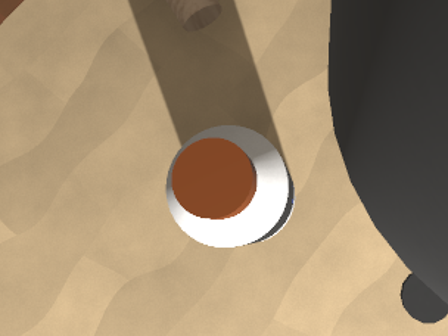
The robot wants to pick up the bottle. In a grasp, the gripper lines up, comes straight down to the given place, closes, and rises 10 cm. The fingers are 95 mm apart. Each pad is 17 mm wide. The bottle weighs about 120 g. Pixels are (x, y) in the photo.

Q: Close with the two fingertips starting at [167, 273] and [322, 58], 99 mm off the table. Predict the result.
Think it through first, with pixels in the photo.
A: Way in: clear.
The fingers overlap it by 10 mm from their tips.
Width at the pads: 29 mm
Once gripped, the pads press on it head-on.
Weight: about 120 g
Center of mass: [237, 190], 5 mm horizontally from the middle of where it's gripped
The pads can hold that.
Answer: It's held firmly, and lifts cleanly.
